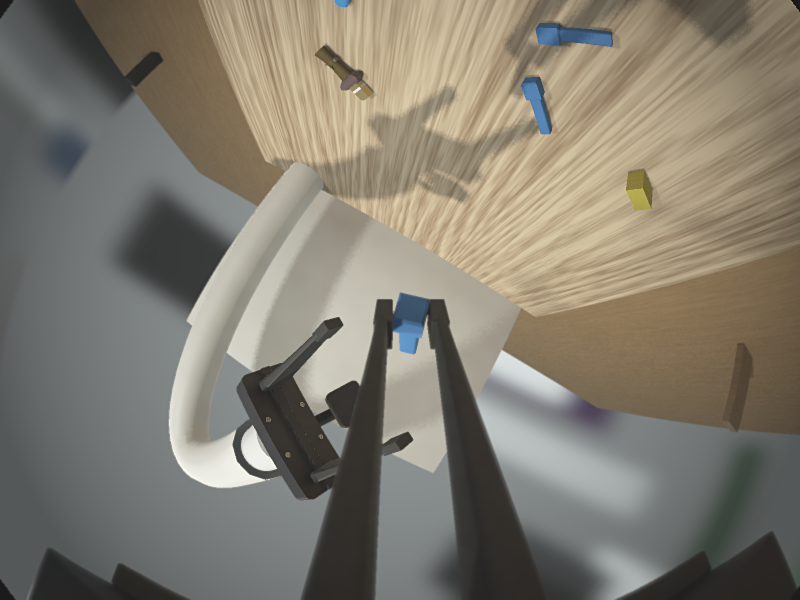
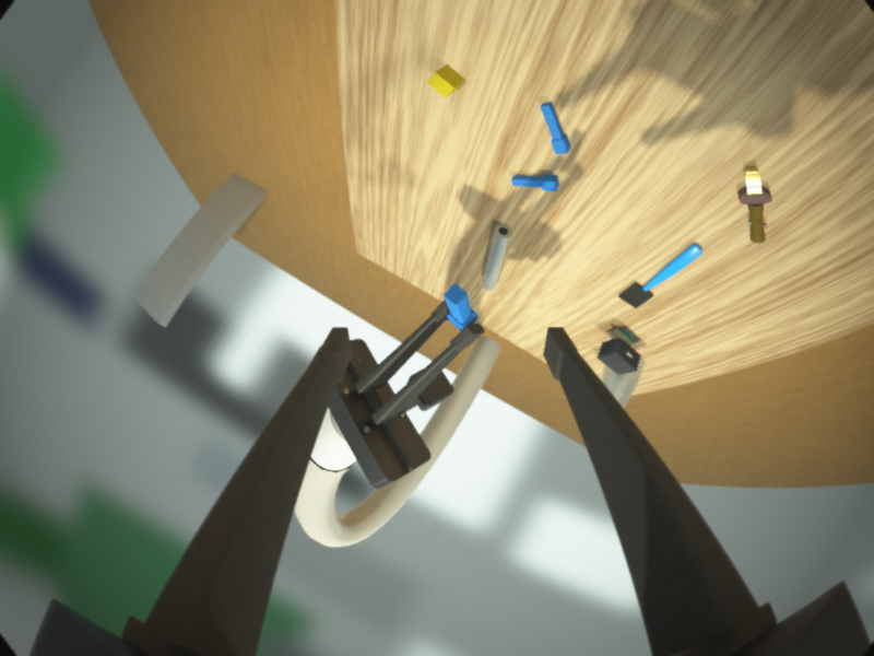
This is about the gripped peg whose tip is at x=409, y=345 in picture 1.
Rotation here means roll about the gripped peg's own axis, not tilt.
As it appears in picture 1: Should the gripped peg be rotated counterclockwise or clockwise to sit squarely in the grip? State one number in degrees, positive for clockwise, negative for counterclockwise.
-14
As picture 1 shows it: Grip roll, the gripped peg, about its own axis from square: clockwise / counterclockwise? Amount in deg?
clockwise, 14°
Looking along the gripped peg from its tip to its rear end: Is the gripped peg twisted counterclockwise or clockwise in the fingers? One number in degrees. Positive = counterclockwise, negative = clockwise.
+14
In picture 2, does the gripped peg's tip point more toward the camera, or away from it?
toward
